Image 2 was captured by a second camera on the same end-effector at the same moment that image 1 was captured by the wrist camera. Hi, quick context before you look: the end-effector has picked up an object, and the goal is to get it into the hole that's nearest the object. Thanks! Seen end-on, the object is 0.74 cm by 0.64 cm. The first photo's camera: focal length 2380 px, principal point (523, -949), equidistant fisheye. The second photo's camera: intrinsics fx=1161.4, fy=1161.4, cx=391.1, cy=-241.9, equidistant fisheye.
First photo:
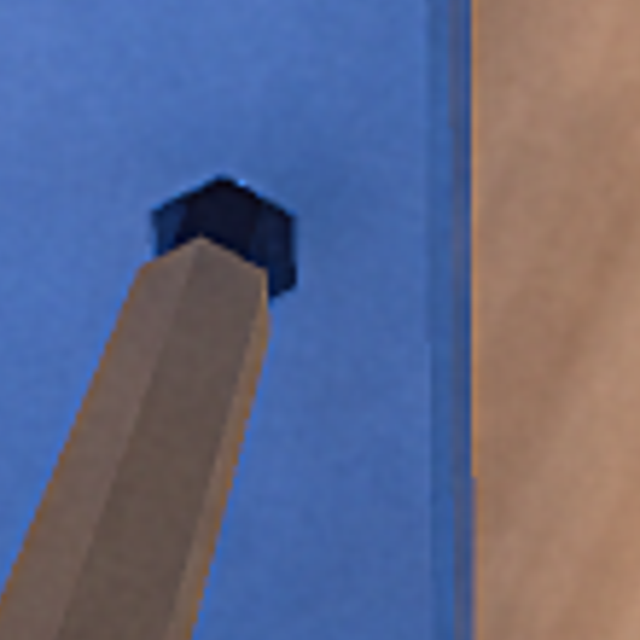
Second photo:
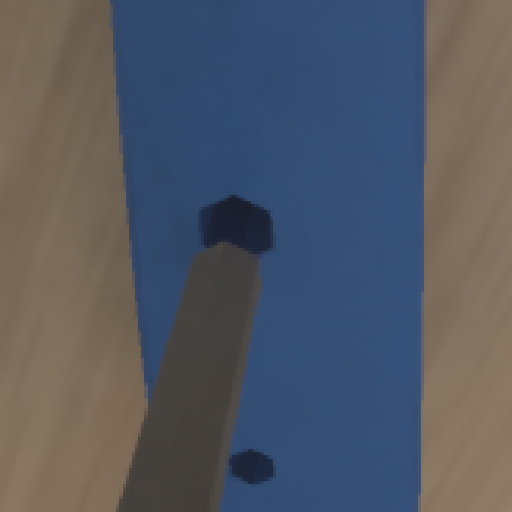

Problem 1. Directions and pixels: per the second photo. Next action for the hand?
It's lined up and straight, so guide it straight in.
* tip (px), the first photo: (204, 303)
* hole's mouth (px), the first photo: (224, 250)
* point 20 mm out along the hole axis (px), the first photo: (170, 411)
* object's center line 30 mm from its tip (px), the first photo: (104, 599)
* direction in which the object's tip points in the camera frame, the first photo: [0.00, 0.11, 0.99]
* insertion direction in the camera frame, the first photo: [0.00, 0.11, 0.99]
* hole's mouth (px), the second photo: (236, 231)
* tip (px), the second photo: (227, 272)
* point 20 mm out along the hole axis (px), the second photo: (209, 337)
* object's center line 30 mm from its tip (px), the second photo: (179, 466)
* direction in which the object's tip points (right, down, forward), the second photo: [0.00, -0.11, 0.99]
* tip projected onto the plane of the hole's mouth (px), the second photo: (236, 233)
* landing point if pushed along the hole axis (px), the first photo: (223, 245)
